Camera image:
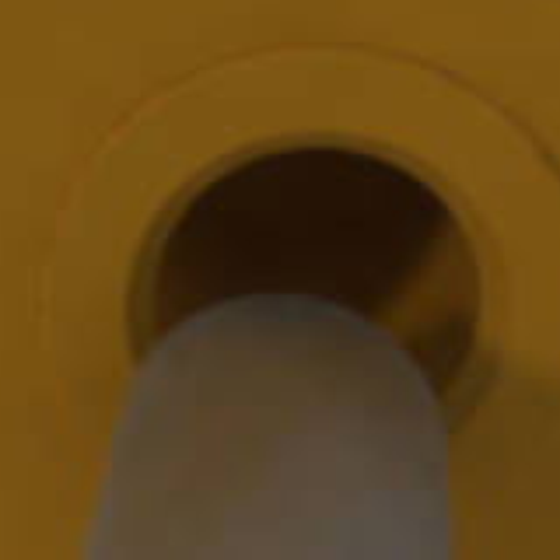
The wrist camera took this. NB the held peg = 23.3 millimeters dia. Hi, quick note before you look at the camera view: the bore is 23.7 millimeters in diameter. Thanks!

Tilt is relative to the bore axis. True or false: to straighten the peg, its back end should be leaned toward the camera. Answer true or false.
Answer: false

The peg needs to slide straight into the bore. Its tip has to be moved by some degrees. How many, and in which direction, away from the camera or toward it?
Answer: 7.9 degrees, toward the camera.

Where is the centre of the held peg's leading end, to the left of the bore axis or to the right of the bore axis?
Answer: left

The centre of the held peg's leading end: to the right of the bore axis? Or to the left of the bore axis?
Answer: left

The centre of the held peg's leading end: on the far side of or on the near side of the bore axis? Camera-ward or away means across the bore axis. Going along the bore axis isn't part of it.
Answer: far side

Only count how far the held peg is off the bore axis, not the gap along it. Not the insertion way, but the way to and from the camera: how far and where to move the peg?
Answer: 8 mm closer to the camera

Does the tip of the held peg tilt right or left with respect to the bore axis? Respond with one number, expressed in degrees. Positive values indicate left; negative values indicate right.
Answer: -3.3

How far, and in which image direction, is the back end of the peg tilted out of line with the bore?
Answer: 3.3° to the left
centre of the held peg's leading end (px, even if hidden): [281, 444]
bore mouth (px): [318, 312]
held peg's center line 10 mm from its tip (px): [275, 498]
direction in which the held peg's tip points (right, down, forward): [0.08, -0.08, 0.99]
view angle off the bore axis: 25.7 degrees
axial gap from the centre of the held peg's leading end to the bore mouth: 4 mm
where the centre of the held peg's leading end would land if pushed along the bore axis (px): [279, 417]
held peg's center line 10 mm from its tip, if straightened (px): [285, 517]
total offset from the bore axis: 9 mm
